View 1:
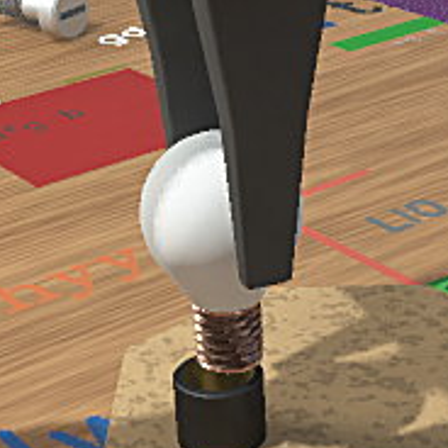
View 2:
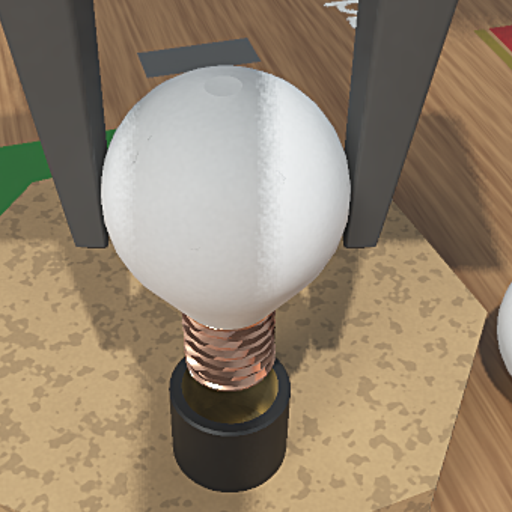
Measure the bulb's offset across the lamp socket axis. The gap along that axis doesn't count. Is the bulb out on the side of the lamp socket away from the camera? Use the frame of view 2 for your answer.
Yes
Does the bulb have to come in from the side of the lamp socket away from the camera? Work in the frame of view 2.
Yes
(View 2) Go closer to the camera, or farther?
Closer.
